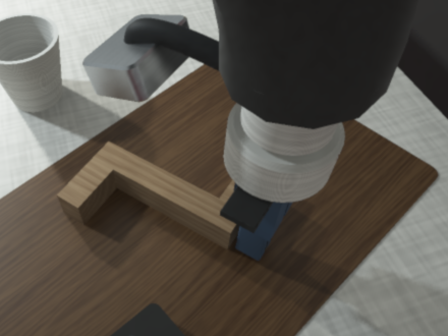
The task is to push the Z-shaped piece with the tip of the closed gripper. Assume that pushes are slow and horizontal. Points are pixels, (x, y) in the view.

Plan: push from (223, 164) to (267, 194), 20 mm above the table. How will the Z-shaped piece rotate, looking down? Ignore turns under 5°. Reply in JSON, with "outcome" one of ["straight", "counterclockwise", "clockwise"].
{"outcome": "clockwise"}
